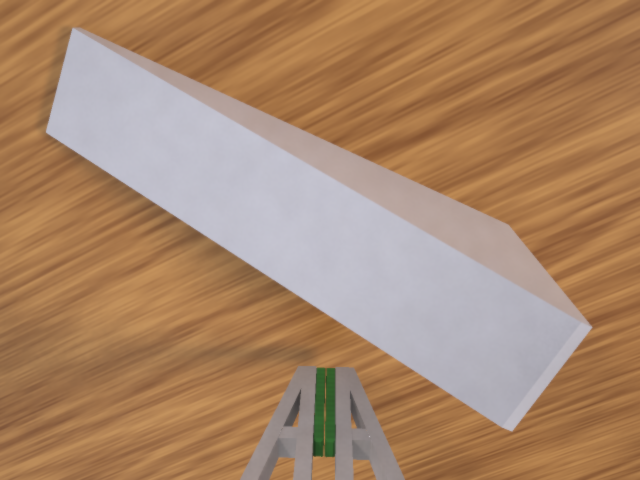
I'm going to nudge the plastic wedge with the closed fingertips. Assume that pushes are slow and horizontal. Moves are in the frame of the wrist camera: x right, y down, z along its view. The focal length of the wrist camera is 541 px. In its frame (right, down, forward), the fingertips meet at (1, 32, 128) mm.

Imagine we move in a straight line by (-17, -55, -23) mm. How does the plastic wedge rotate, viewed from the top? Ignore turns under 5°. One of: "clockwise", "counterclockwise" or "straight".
clockwise

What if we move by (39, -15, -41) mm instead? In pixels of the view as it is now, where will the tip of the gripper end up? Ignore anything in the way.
(570, 347)

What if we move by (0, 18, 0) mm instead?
(327, 449)

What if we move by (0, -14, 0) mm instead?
(325, 314)
